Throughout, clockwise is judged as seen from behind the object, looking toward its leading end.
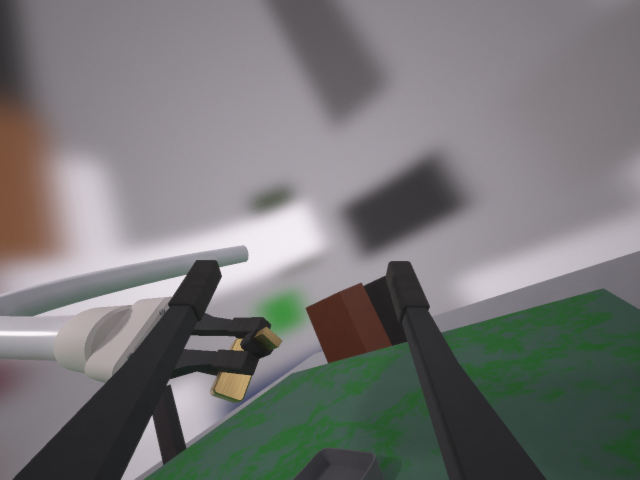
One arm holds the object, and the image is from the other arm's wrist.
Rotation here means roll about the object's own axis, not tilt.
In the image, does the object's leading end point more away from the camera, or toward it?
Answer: toward
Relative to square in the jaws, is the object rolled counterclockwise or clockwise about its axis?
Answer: counterclockwise
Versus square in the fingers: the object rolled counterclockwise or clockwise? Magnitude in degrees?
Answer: counterclockwise, 16°
